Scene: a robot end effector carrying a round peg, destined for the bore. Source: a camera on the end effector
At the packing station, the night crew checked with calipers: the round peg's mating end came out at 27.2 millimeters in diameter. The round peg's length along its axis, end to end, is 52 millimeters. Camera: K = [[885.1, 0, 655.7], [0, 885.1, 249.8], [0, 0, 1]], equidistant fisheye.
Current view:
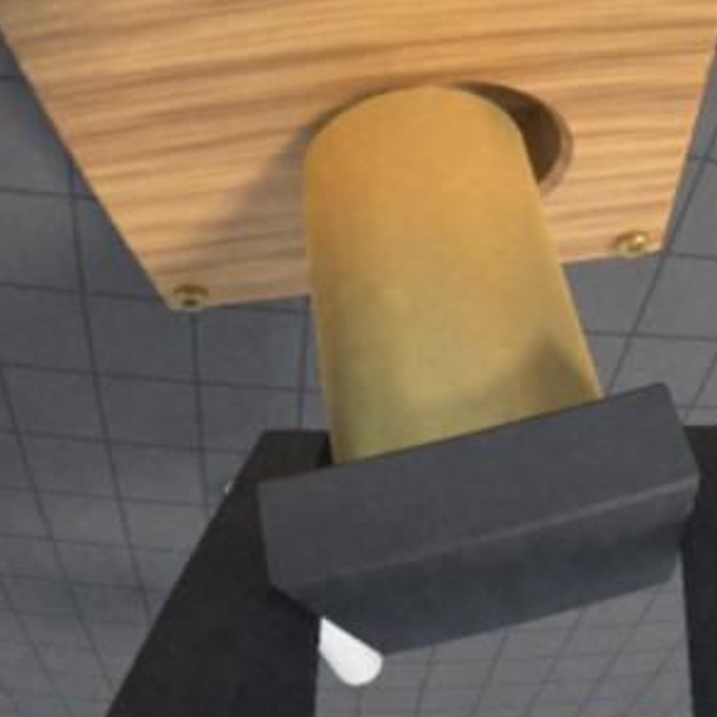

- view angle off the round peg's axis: 48 deg

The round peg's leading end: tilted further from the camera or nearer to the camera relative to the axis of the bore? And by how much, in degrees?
5 deg further

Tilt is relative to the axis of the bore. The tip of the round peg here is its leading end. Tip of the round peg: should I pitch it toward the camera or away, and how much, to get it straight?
Toward, 5°
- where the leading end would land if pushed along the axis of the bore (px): [410, 151]
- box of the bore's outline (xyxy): [338, 89, 562, 227]

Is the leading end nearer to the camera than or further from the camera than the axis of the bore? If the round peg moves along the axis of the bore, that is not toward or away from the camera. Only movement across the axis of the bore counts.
nearer

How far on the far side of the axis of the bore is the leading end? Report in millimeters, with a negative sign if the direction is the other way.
-4

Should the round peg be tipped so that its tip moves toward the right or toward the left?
Its tip should move toward the right.
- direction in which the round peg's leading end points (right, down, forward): [-0.31, -0.79, 0.53]
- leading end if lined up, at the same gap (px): [452, 175]
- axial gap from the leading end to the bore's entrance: 2 mm
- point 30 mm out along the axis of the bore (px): [480, 388]
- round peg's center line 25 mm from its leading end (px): [447, 339]
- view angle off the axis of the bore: 53 deg
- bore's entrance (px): [451, 165]
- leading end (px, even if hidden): [411, 162]
